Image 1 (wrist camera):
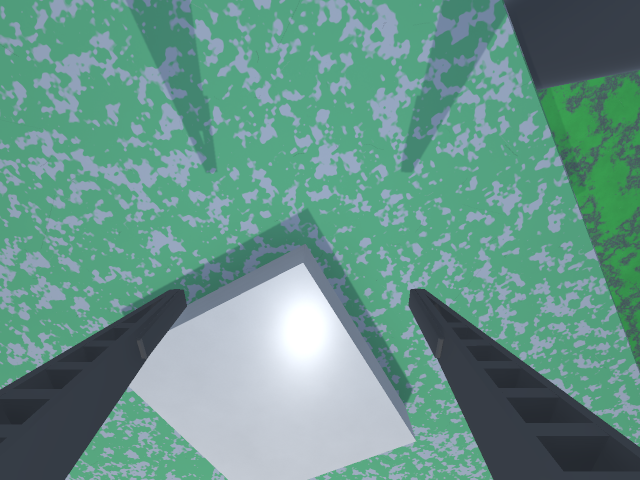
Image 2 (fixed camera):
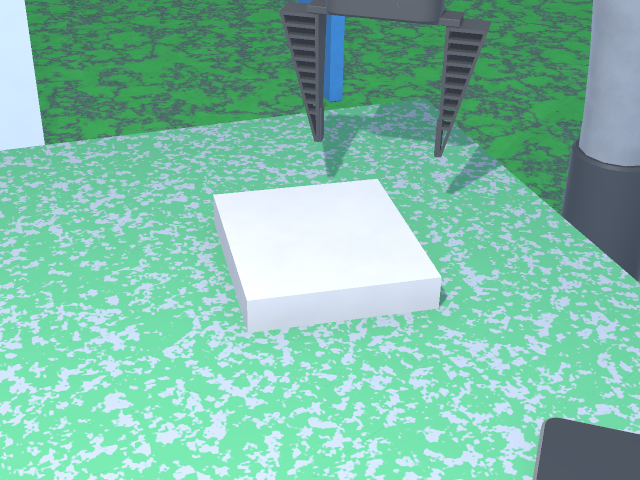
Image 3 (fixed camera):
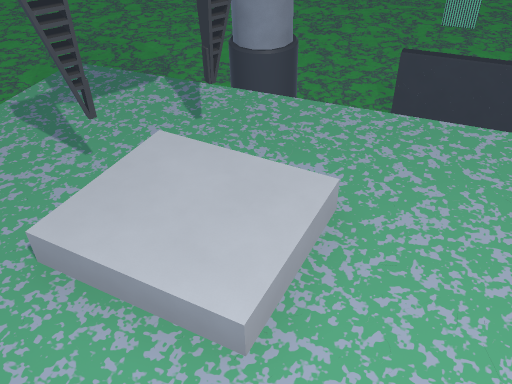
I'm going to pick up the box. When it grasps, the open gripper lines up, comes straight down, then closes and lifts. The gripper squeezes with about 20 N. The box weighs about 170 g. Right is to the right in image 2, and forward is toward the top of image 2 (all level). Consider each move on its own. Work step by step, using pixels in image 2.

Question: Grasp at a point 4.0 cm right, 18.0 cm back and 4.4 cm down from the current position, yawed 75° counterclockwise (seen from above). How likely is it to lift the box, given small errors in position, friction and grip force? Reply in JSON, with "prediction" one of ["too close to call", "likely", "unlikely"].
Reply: Open fingertips: [413, 342] and [468, 276]
Their height above the table: 1.5 cm
Way in: clear.
Between the pads: nothing. They close 0.6 cm to the side of it.
Answer: {"prediction": "unlikely"}

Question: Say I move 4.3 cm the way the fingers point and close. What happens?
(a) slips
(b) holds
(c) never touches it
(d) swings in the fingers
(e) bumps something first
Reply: Open fingertips: [321, 183] and [430, 198]
Their height above the table: 1.7 cm
Way in: clear.
The fingers overlap it by 1.1 cm from their tips.
They meet a corner or a slope.
That's too steep for friction to hold.
Answer: a
